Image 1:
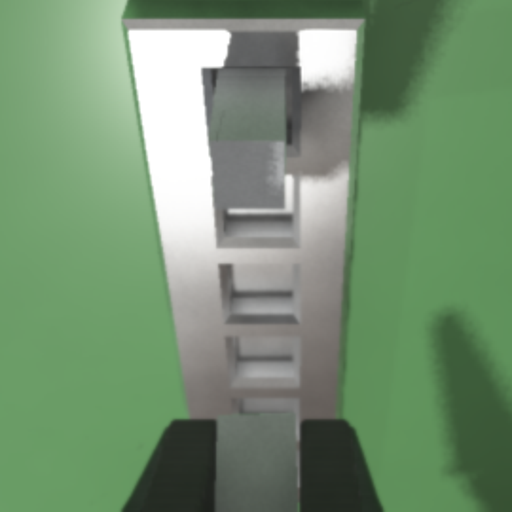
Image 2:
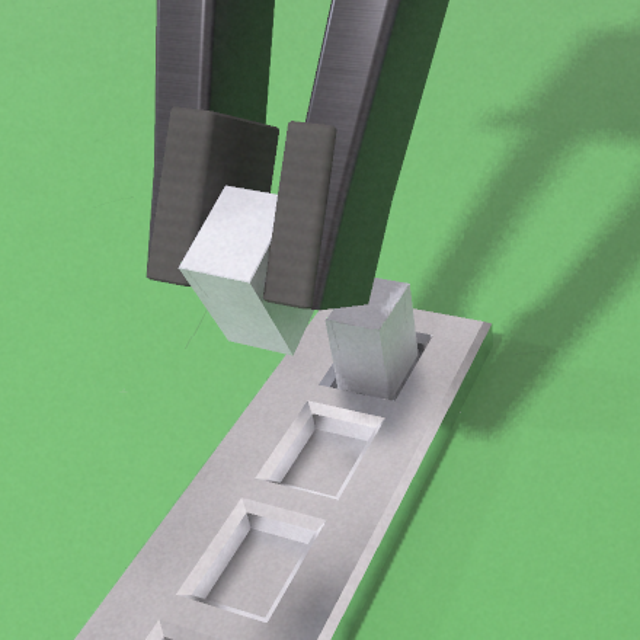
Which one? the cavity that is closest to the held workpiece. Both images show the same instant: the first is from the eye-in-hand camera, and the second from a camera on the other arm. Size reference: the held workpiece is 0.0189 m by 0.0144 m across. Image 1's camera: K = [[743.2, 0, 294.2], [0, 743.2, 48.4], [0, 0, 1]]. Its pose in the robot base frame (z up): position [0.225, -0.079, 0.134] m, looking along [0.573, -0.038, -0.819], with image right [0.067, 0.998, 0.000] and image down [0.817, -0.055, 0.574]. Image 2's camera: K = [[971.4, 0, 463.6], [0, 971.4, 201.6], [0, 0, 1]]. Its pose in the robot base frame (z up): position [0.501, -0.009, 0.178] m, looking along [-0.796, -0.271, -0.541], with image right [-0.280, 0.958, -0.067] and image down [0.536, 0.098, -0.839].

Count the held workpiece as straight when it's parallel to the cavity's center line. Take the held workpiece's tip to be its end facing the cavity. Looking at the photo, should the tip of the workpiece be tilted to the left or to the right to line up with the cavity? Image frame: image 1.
To the right.
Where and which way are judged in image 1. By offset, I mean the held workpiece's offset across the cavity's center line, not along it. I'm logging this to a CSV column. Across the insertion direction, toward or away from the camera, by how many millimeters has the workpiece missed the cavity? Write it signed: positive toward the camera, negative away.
-6.8
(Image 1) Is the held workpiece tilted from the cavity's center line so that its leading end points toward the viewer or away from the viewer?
Toward
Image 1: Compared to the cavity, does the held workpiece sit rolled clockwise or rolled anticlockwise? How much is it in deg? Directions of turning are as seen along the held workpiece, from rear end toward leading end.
0°
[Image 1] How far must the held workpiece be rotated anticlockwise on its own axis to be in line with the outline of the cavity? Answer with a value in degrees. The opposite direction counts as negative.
0
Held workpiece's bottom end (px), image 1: (258, 422)
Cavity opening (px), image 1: (257, 213)
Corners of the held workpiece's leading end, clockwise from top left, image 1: (217, 415), (295, 412), (294, 428), (224, 431)
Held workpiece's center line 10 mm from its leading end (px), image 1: (258, 481)
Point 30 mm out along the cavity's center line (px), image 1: (251, 321)
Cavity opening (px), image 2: (322, 447)
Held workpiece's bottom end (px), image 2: (280, 308)
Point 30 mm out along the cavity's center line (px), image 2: (301, 350)
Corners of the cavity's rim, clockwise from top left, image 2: (310, 407), (374, 422), (334, 490), (266, 473)
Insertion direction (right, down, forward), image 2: [0.07, 0.84, 0.54]
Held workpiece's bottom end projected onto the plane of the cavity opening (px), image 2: (316, 471)
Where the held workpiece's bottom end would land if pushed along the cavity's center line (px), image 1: (265, 232)
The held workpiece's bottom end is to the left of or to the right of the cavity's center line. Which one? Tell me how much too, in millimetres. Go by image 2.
2.5 mm left
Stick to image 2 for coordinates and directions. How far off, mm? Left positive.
2.5 mm
